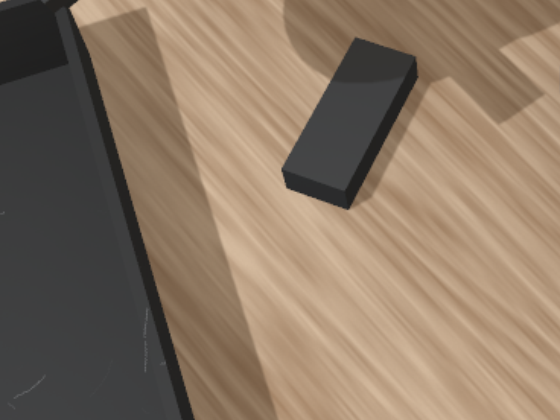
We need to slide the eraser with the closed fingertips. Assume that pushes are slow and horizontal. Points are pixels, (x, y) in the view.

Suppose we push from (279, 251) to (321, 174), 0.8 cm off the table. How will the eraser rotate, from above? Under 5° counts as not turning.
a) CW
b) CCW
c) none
c
